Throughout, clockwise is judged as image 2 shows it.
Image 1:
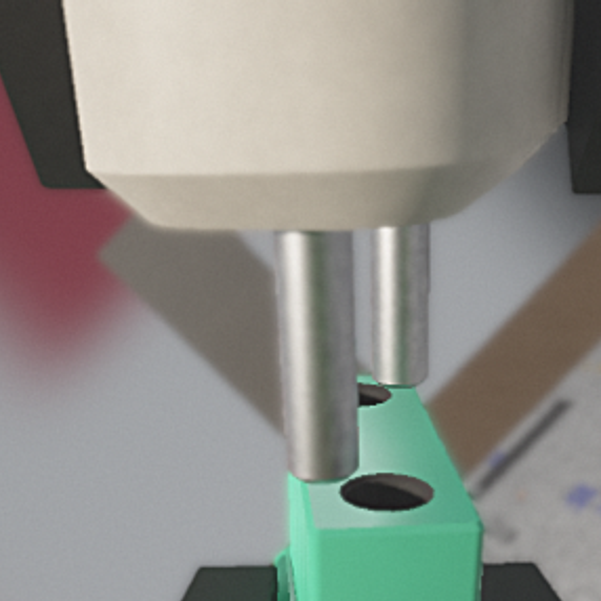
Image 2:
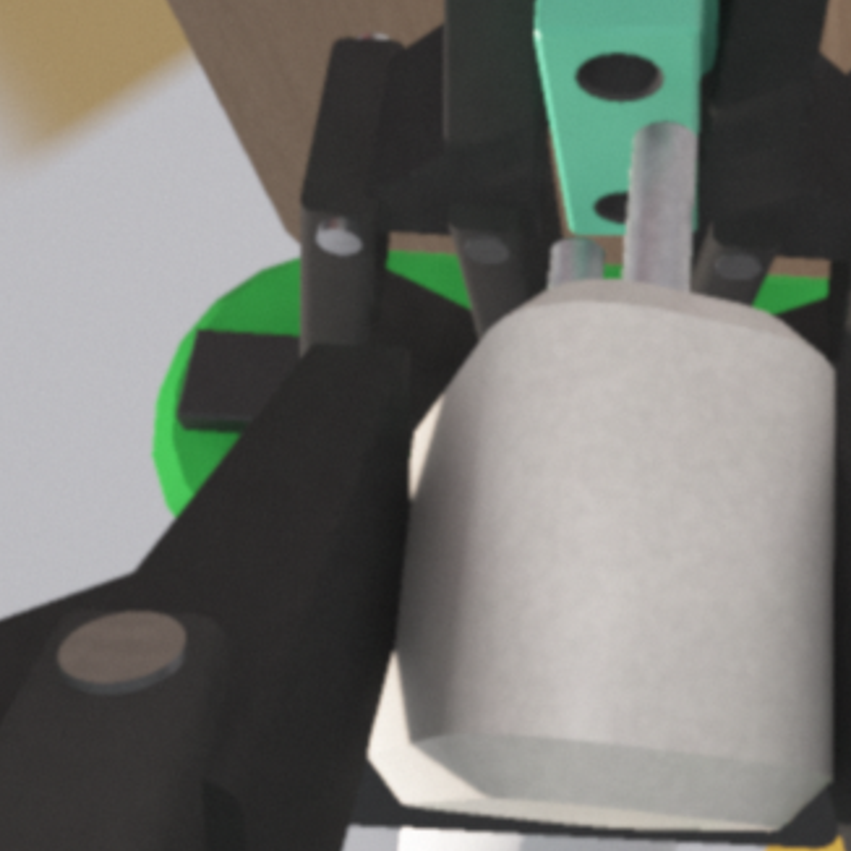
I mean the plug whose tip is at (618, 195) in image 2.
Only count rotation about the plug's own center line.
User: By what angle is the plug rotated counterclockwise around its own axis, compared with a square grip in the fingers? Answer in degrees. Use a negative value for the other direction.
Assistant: -17
